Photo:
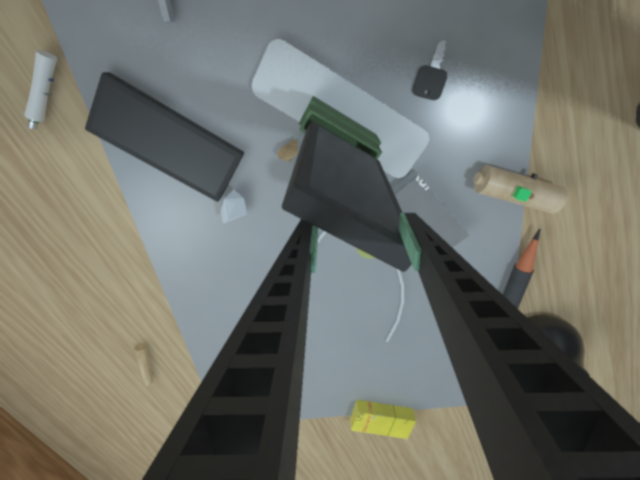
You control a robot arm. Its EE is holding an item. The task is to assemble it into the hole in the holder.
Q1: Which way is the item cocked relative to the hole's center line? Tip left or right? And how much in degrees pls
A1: 0 deg
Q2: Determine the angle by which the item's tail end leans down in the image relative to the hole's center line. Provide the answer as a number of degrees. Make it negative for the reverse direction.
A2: 0
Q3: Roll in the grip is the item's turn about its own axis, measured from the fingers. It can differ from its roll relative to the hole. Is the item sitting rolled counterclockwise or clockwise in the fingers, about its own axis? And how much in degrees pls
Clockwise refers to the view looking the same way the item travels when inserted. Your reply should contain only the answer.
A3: clockwise, 32 deg
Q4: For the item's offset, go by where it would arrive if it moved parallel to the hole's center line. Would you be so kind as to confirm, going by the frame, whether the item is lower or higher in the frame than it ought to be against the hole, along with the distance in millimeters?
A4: Lower, 2.2 mm
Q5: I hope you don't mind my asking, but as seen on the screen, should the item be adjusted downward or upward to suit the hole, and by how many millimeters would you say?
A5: Upward, 2.2 mm
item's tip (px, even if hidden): (342, 148)
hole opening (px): (341, 141)
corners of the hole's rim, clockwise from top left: (311, 112), (378, 153), (369, 167), (302, 128)
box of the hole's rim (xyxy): [302, 112, 378, 167]
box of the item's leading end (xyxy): [306, 122, 378, 172]
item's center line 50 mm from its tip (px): (345, 170)
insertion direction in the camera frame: [0.01, -0.45, 0.89]
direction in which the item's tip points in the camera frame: [0.02, -0.46, 0.89]
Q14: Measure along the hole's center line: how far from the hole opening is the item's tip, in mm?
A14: Hard to tell when looking along the axis: roughly 1 to 27 mm. A look from the side would settle it.
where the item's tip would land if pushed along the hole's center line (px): (342, 144)
